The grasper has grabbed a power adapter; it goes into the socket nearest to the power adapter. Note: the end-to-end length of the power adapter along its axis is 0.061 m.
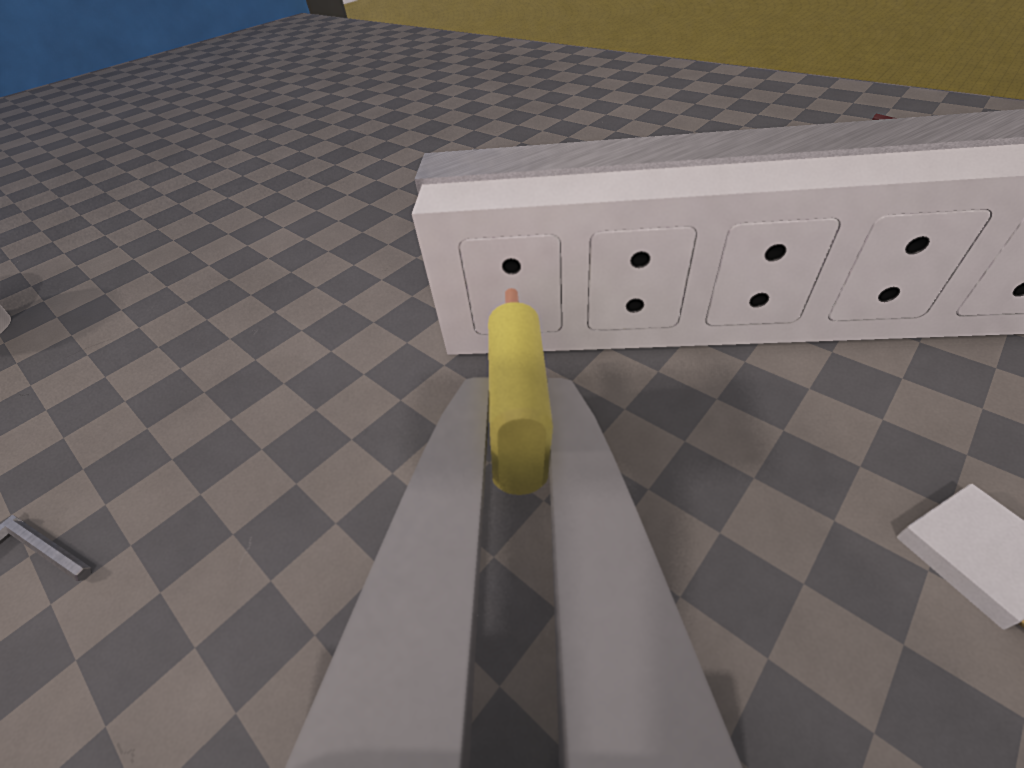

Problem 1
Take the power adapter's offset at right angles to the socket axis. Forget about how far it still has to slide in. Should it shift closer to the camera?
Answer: Yes

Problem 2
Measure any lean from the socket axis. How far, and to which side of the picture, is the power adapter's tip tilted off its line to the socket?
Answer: 5° to the left

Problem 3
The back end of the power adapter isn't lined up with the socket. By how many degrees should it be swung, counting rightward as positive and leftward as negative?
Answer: -5°

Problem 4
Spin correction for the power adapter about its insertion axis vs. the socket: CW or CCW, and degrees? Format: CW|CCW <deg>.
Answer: CCW 5
